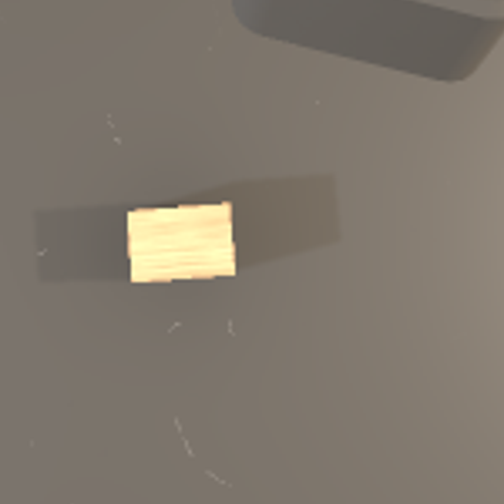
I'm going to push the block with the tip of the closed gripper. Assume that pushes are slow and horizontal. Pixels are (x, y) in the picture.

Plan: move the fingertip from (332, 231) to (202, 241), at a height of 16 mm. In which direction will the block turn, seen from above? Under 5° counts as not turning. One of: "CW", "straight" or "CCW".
straight
